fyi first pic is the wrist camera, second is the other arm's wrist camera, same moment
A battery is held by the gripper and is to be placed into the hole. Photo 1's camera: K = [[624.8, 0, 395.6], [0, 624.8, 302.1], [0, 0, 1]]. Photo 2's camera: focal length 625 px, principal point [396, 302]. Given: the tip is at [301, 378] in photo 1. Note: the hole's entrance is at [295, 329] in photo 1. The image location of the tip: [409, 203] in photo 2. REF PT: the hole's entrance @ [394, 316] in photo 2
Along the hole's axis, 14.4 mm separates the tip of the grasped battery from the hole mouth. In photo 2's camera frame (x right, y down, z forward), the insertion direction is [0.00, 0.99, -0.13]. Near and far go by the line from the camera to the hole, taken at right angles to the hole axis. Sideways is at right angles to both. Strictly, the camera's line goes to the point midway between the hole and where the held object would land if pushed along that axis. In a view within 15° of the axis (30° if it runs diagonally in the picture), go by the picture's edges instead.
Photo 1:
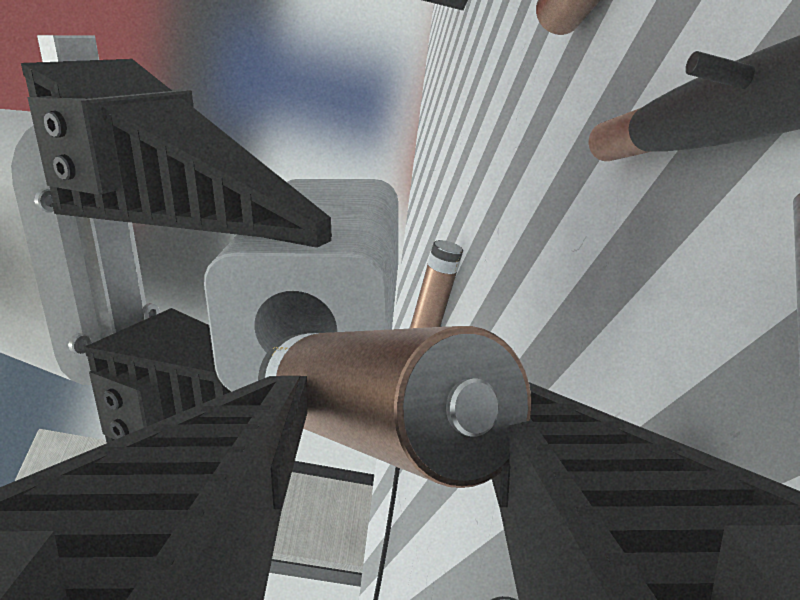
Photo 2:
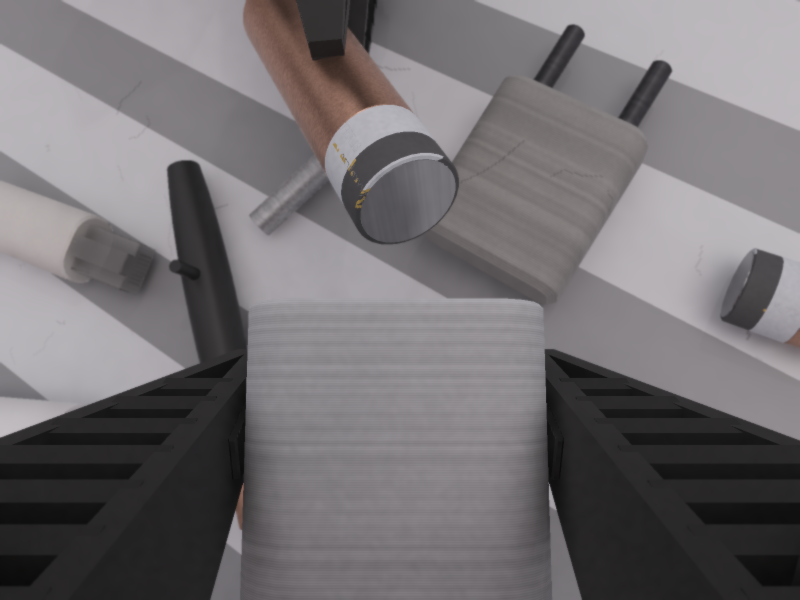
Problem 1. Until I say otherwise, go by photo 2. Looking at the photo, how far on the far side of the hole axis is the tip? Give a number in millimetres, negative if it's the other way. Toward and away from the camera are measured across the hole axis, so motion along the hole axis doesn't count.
3.5
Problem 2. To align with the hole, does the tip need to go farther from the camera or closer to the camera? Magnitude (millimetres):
3.5 mm closer
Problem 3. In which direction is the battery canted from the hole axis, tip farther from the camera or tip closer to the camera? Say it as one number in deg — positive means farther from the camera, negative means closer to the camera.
-30
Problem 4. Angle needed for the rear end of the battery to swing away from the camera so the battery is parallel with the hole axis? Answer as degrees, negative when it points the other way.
-30
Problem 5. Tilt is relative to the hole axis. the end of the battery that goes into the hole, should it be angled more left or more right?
left
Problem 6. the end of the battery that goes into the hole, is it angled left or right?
right
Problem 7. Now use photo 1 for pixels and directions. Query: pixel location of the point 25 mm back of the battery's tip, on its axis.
[361, 388]
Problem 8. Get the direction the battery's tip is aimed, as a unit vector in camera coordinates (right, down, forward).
[-0.43, 0.06, 0.90]
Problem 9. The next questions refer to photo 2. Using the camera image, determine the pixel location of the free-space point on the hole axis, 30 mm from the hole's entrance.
[394, 70]
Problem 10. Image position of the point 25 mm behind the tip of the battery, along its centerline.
[337, 95]
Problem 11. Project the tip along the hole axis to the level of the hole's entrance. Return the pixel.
[409, 319]
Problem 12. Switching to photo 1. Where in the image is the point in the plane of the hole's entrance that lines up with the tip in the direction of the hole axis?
[315, 338]
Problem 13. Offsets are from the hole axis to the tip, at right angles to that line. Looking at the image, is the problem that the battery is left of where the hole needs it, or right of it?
It's right of it.
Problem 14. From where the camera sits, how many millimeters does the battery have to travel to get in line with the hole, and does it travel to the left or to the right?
3.9 mm, to the left
